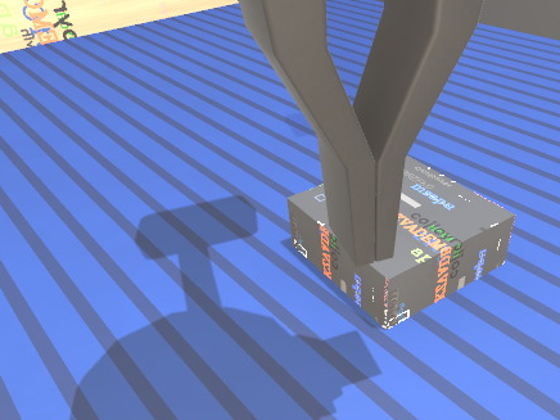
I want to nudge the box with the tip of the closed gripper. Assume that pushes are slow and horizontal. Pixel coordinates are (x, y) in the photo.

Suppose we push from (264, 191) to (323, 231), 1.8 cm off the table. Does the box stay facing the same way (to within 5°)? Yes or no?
No
